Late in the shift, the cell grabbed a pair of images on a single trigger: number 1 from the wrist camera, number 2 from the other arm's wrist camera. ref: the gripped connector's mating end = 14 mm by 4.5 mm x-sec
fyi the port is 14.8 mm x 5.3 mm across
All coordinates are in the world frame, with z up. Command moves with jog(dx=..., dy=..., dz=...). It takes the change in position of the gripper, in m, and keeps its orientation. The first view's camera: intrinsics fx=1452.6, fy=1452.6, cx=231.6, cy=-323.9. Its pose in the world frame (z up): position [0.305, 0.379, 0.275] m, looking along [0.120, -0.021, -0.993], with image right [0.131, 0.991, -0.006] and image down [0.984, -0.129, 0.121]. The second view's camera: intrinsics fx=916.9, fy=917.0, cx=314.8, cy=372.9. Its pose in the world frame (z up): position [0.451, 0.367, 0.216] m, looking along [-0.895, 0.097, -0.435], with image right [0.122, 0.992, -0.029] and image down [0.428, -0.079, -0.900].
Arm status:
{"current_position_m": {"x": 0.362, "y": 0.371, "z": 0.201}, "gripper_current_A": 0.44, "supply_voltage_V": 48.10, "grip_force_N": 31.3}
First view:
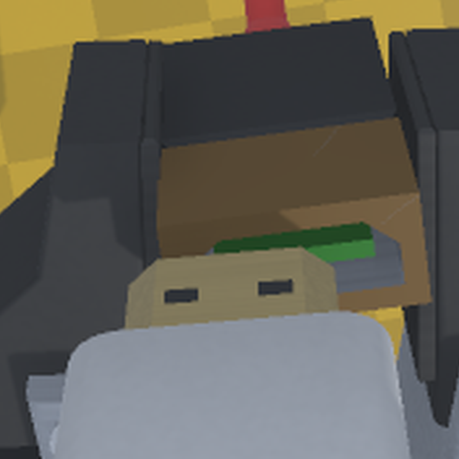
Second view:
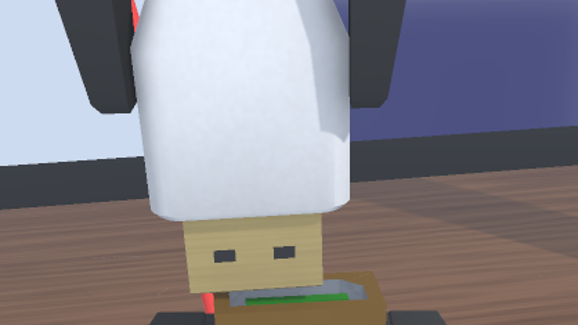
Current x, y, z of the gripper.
{"x": 0.362, "y": 0.371, "z": 0.201}
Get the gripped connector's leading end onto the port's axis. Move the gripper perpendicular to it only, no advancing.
jog(dx=0.000, dy=0.004, dz=0.000)
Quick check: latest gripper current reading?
0.44 A
